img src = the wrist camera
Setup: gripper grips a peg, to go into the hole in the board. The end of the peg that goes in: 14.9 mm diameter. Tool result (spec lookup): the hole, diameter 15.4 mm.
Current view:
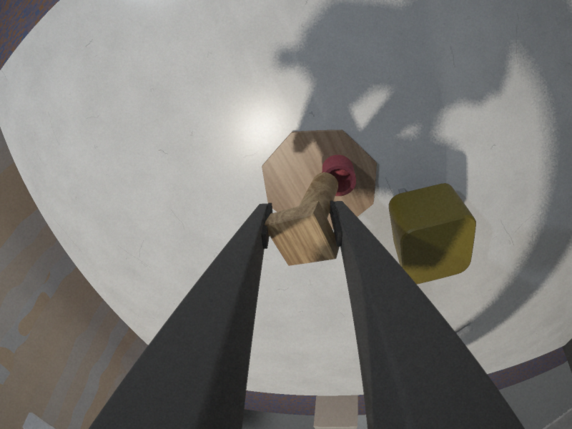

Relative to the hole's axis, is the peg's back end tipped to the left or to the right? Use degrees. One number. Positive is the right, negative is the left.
-12
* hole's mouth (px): (339, 181)
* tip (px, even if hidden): (326, 182)
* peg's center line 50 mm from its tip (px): (301, 238)
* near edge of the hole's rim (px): (338, 169)
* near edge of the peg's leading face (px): (325, 174)
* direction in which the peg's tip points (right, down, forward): [0.33, -0.56, 0.76]
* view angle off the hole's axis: 28°
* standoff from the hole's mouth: 2 mm
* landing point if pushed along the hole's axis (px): (326, 180)
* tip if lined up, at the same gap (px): (339, 183)
